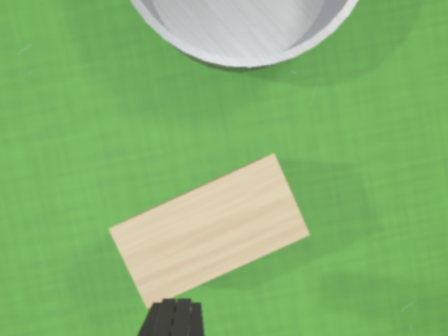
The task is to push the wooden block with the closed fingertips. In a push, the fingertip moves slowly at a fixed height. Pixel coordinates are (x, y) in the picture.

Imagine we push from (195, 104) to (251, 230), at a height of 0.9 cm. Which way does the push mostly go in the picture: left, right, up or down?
down

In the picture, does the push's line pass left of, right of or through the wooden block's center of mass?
Right of it

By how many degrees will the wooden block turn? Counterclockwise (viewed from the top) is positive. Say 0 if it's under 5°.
-50
